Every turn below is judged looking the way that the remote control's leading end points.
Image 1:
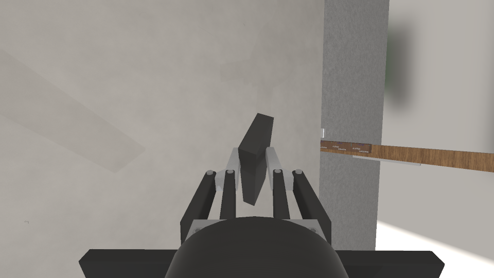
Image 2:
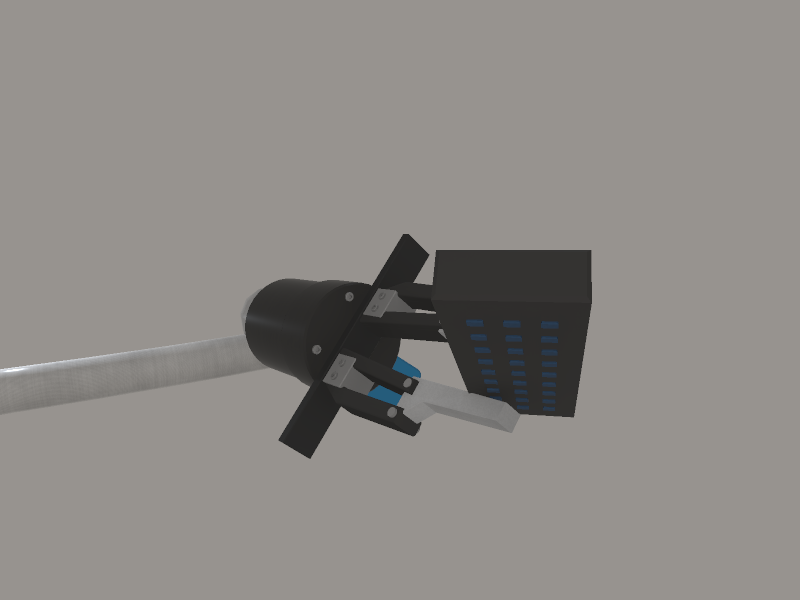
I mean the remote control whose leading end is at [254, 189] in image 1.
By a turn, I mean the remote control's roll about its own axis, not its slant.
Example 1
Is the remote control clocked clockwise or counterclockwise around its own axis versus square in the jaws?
clockwise
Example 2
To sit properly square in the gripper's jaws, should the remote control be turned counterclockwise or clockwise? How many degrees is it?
counterclockwise, 22.9°
